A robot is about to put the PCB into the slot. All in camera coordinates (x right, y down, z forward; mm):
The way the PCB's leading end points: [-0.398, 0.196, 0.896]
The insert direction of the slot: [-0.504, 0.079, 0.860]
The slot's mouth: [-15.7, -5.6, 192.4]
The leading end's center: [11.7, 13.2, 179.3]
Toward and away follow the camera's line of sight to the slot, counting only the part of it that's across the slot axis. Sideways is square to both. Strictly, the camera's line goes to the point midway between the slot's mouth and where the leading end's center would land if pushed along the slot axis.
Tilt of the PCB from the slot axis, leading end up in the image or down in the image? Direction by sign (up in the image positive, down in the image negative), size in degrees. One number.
-7.4
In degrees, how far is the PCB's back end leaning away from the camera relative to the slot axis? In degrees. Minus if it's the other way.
-5.7
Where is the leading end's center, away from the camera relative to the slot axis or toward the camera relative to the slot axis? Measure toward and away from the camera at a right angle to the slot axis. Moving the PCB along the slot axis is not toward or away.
away
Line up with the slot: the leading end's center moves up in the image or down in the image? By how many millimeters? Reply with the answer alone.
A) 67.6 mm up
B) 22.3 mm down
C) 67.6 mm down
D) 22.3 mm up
D
